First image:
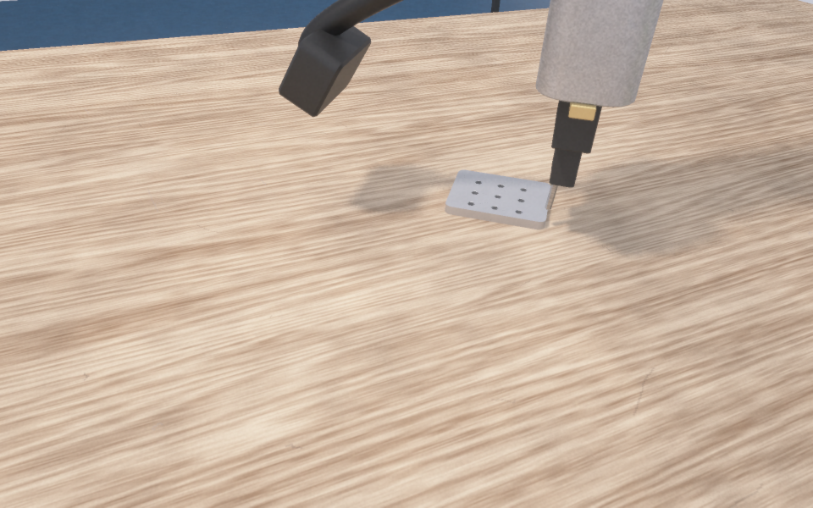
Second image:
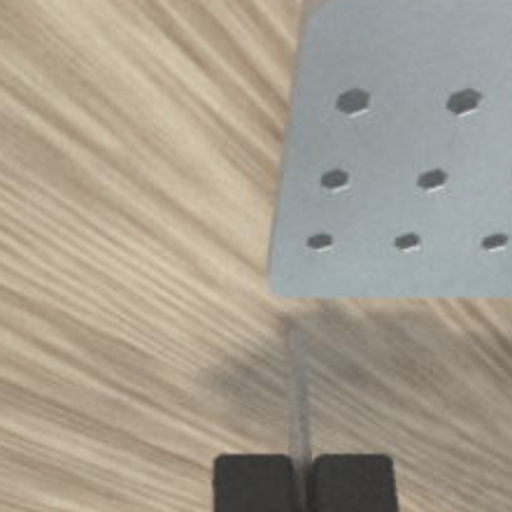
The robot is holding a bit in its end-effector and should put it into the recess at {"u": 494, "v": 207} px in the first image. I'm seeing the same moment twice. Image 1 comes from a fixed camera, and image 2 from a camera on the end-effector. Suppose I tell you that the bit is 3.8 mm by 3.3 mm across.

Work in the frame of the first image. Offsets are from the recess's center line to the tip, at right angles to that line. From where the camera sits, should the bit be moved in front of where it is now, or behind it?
behind

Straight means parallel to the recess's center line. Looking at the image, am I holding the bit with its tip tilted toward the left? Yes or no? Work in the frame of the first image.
Yes

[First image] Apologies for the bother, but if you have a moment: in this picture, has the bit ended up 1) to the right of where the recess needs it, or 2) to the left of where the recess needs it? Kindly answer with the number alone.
1

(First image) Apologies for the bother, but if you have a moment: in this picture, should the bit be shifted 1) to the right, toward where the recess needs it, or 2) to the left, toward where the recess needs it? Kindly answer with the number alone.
2
